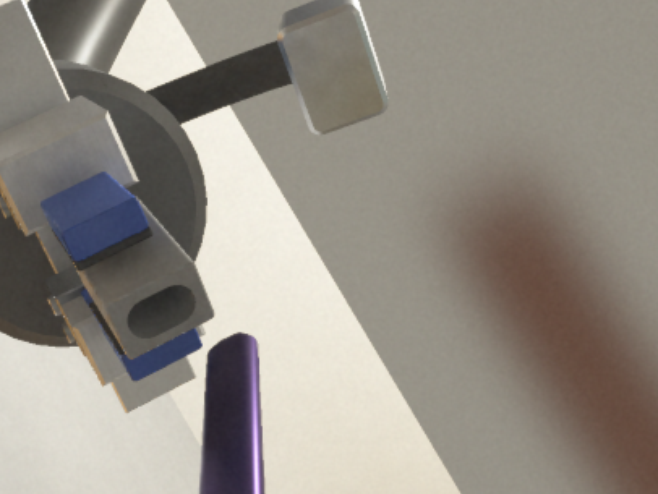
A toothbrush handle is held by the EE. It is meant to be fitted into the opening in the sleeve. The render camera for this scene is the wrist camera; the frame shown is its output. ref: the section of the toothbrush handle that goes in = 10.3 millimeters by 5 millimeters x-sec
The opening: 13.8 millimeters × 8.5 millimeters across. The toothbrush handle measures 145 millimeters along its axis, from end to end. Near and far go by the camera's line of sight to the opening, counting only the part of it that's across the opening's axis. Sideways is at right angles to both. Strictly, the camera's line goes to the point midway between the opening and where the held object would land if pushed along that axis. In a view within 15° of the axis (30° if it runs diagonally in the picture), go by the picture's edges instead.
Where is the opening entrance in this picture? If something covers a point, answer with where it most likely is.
(161, 312)
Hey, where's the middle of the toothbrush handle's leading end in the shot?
(232, 342)
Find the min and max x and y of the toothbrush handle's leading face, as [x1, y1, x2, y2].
[217, 332, 247, 352]
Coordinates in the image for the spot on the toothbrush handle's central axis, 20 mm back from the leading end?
(232, 391)
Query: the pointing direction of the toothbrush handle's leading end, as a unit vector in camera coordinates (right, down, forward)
[0.02, -0.42, 0.91]
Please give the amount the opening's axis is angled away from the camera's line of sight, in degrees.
31
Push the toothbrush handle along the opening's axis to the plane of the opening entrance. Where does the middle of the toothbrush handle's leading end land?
(226, 334)
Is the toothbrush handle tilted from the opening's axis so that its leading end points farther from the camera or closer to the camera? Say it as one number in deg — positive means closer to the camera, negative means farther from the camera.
-14
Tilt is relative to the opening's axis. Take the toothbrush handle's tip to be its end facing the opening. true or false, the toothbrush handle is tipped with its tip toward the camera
false
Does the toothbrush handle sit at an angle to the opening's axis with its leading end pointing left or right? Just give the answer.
right
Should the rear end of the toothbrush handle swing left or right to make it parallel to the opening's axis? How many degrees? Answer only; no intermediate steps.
16° right
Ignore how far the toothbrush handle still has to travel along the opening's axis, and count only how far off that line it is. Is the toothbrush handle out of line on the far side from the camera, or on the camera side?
On the far side from the camera, 13.0 mm.
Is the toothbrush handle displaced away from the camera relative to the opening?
Yes
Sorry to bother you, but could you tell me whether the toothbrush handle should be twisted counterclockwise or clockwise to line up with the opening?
Clockwise
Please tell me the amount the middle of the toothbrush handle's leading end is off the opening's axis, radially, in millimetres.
14.9
